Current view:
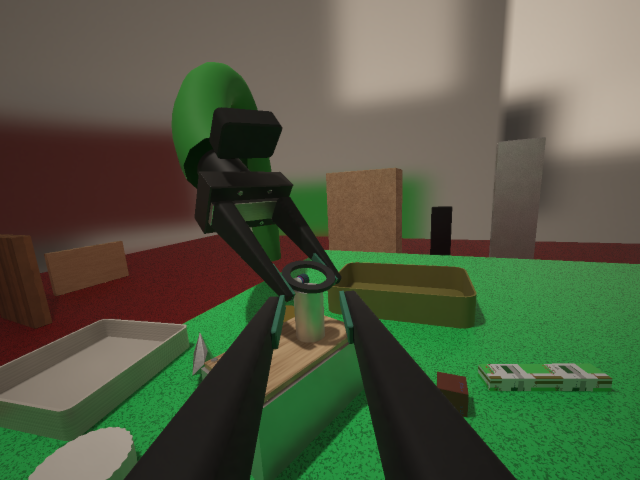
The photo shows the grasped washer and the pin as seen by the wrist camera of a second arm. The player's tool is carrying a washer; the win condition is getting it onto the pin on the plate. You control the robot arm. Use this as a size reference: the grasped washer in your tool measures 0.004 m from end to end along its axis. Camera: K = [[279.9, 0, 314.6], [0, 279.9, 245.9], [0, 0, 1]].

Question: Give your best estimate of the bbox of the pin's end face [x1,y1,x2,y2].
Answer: [293, 283, 322, 293]
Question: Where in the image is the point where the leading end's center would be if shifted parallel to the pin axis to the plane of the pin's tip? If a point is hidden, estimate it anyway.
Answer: (308, 287)
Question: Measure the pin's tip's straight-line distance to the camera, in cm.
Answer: 24.3 cm
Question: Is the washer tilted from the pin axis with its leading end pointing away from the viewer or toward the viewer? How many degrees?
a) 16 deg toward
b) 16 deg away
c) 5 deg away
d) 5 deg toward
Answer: b
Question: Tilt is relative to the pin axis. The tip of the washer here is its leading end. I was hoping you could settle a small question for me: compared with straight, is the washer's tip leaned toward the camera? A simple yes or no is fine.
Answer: No
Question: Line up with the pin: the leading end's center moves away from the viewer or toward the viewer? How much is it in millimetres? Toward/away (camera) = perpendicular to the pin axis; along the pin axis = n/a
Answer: Unclear from this view: probably between 11.0 mm toward and 1.0 mm away. I'd look again from closer, or from another side.
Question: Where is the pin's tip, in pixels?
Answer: (307, 288)
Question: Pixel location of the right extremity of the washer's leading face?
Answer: (334, 279)
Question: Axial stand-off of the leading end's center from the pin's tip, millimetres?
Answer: 8.5 mm
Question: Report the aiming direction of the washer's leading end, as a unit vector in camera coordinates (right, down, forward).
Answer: [-0.12, 0.89, 0.44]
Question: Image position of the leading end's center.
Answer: (308, 277)
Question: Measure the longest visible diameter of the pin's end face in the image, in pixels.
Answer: 30 px
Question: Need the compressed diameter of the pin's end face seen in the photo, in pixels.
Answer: 10 px
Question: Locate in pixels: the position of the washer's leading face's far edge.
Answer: (308, 264)
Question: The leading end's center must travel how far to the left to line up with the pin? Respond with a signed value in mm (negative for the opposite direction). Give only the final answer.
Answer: 0.8
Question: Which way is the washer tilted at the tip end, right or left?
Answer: Left
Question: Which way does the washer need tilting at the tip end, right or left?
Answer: Right
